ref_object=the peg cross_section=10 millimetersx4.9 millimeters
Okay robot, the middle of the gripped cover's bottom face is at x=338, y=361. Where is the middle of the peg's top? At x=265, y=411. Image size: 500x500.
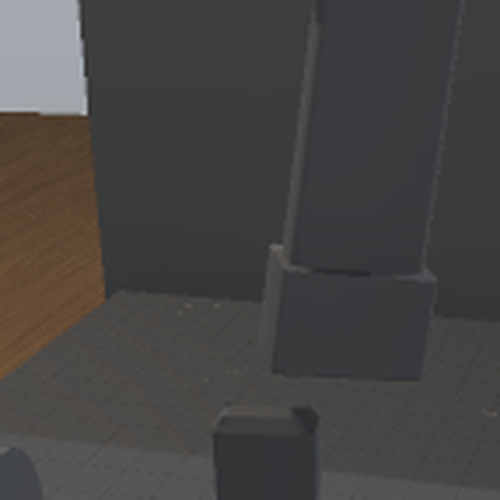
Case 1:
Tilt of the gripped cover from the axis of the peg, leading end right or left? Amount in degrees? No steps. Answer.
left, 9°
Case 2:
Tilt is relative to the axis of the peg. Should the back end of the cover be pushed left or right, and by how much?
Left, 9°
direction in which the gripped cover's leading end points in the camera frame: [-0.14, 0.96, 0.23]
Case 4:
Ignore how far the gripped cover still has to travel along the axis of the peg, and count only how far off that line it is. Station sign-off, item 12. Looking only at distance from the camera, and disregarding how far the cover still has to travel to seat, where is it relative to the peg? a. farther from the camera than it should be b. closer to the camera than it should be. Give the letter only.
a
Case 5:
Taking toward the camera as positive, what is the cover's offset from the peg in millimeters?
-5.7 mm
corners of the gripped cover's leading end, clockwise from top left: x=257, y=340, x=399, y=349, x=423, y=383, x=271, y=375
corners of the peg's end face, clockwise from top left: x=227, y=402, x=311, y=406, x=305, y=420, x=219, y=417
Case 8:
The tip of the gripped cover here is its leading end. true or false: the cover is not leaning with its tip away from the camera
true
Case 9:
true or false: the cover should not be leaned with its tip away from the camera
false
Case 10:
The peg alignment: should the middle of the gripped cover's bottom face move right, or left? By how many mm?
left, 7.4 mm
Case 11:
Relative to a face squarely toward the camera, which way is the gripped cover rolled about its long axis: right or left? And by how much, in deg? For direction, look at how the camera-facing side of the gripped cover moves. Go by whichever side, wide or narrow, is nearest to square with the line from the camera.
right, 14°
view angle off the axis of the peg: 64°
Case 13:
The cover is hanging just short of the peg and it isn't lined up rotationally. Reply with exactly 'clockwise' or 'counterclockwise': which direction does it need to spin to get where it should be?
clockwise
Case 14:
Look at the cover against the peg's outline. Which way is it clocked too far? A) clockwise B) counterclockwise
B
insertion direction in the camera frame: [0.02, 0.95, 0.32]
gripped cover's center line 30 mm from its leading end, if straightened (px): x=329, y=67
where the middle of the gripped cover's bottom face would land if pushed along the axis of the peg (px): x=339, y=384
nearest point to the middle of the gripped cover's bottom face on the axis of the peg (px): x=264, y=388
